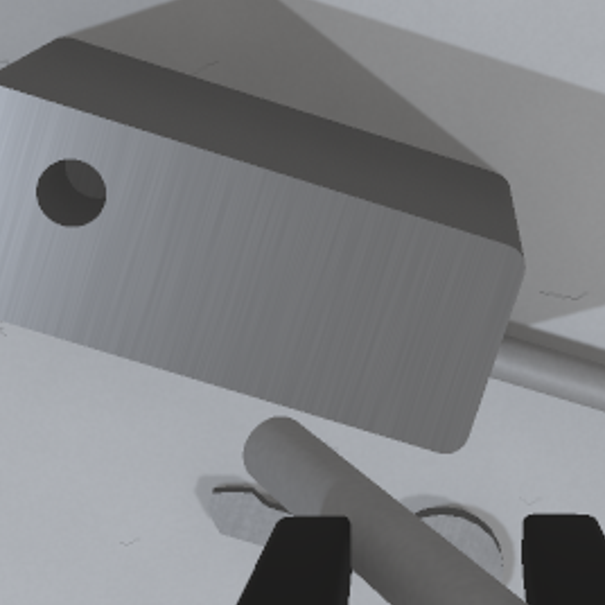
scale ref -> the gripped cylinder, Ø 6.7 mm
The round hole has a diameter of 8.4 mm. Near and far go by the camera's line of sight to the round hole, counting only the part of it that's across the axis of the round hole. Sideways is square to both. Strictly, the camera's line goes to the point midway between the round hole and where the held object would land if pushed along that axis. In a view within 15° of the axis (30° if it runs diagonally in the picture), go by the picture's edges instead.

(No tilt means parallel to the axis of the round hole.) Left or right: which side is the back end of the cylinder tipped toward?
Right
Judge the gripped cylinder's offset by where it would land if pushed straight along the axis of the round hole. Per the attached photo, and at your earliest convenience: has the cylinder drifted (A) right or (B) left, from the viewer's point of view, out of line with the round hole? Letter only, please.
A
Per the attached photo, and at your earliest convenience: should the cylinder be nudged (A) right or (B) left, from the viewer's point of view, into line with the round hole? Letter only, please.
B
